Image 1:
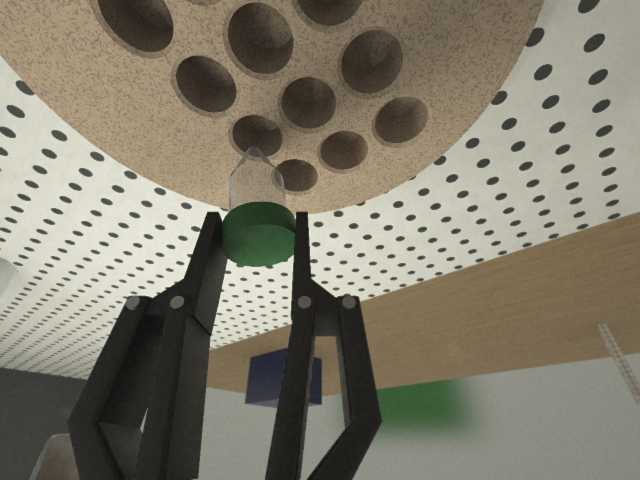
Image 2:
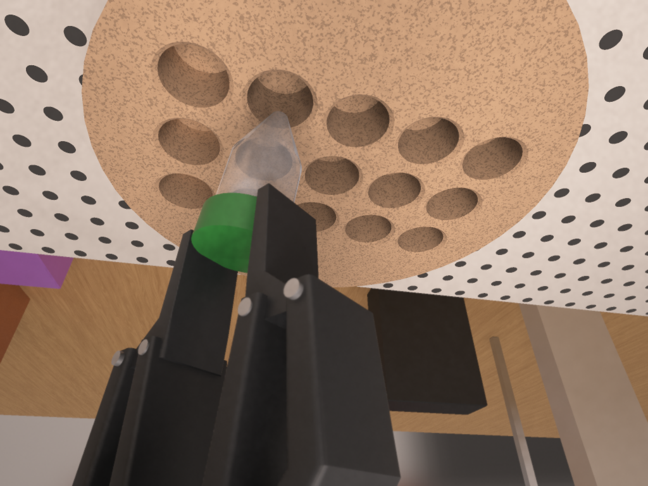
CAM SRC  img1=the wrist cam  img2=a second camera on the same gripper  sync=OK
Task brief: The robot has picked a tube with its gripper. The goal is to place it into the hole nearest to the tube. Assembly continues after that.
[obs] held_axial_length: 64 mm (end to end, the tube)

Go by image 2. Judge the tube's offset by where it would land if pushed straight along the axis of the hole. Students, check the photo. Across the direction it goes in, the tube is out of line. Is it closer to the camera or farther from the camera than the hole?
Closer
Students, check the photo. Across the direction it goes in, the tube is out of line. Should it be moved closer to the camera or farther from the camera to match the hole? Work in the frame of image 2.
Farther
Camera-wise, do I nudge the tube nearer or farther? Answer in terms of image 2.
farther
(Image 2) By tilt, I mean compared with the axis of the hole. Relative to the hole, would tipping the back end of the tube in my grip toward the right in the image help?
Yes
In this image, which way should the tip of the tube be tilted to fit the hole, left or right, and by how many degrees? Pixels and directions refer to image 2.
Left, 8 degrees
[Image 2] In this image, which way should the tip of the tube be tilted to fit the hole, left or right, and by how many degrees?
Left, 8 degrees
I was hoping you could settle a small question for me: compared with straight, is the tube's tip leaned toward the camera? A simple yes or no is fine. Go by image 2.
Yes
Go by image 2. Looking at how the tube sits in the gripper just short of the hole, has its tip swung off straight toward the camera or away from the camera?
Its tip has swung 7° toward the camera.
